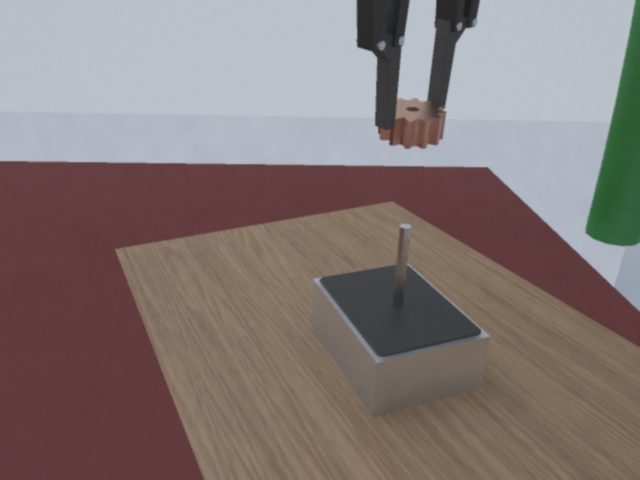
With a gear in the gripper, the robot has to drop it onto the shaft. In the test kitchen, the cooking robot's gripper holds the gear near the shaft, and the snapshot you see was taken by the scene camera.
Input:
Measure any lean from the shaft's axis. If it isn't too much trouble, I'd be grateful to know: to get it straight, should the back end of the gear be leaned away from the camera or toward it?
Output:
Away
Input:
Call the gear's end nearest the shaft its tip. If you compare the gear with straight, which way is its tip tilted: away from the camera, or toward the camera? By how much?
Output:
Away from the camera, 9.1 degrees
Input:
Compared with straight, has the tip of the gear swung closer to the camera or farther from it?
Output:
farther
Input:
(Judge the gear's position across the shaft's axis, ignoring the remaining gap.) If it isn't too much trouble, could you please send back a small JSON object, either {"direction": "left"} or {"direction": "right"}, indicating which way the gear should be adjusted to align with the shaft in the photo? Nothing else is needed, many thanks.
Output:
{"direction": "right"}
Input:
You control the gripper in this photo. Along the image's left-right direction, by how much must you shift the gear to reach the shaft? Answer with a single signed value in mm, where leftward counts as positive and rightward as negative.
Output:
-3 mm
